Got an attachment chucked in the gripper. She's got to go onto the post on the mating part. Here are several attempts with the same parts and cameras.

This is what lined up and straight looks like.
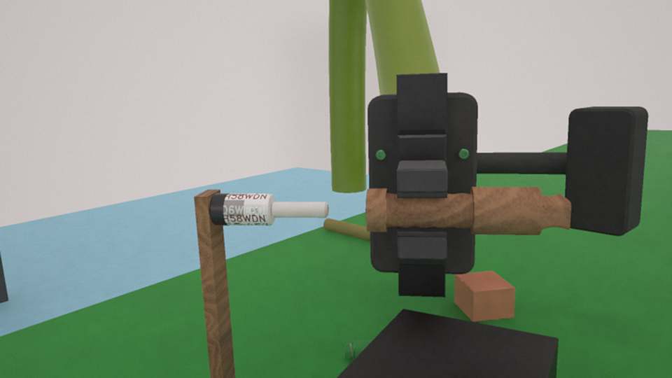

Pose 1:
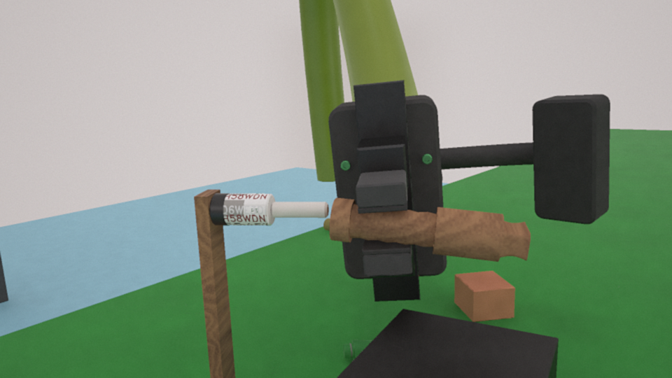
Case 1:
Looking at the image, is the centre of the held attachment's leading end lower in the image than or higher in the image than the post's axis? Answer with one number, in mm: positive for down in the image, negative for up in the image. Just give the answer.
3.8
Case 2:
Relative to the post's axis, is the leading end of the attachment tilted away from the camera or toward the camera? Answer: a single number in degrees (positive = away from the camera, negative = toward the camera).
0
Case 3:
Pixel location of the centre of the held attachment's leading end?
(333, 218)
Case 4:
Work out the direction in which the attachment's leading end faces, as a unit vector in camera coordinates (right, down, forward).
[-0.98, -0.10, 0.17]

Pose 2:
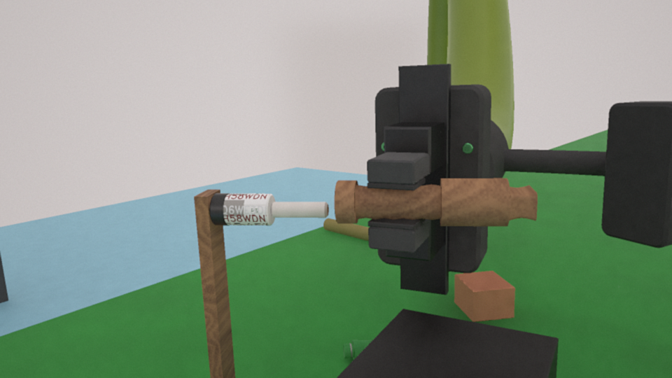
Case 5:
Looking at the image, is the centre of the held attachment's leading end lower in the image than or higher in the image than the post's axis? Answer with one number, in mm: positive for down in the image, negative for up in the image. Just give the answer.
-3.4
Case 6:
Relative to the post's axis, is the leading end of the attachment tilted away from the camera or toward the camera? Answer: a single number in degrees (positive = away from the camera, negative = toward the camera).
0
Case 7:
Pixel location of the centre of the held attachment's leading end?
(337, 201)
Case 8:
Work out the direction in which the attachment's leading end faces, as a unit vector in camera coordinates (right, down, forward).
[-0.99, 0.00, 0.16]

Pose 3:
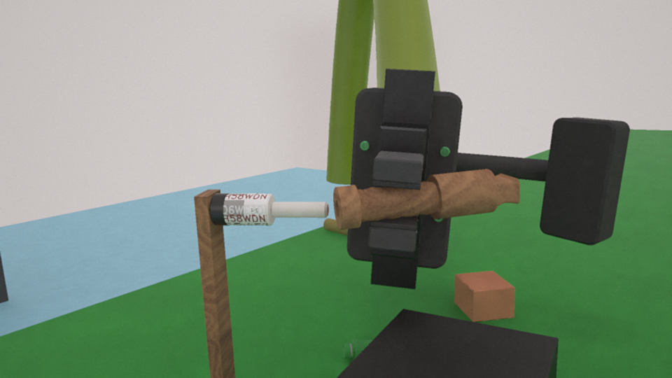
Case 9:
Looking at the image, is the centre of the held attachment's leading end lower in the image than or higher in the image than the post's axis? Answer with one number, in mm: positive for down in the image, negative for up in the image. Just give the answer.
-0.7
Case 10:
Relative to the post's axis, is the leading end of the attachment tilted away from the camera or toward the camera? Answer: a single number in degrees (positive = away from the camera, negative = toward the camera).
-19
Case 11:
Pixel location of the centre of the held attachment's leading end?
(337, 208)
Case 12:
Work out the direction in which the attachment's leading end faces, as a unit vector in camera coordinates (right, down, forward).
[-0.98, 0.11, -0.17]

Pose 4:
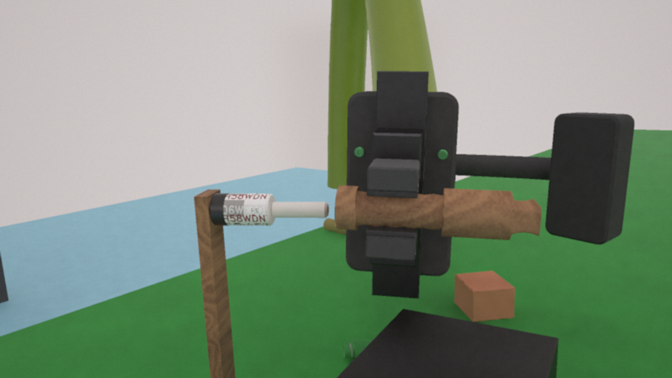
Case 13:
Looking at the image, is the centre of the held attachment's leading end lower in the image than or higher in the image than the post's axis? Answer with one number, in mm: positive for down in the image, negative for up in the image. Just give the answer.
-1.2
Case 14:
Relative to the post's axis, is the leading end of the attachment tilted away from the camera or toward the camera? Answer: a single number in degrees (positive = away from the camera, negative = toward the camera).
0
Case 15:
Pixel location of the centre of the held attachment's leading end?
(338, 207)
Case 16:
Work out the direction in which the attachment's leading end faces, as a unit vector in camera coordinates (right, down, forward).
[-0.98, -0.04, 0.17]

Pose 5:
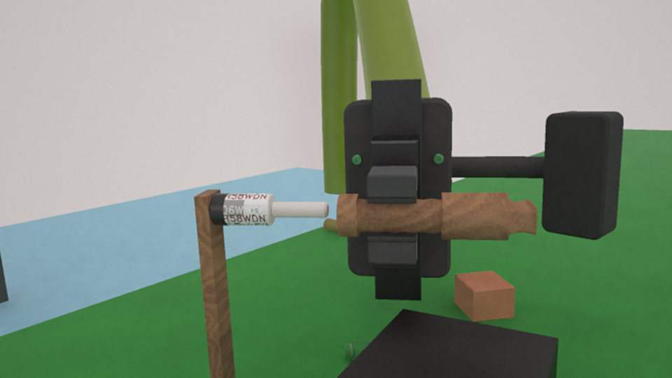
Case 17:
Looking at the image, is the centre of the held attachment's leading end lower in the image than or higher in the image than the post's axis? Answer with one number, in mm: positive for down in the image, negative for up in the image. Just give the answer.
2.3
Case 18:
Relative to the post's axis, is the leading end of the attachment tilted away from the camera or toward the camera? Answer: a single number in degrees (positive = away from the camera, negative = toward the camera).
0
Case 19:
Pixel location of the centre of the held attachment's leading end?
(339, 215)
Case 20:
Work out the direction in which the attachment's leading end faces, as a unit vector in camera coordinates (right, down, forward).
[-0.99, 0.00, 0.16]
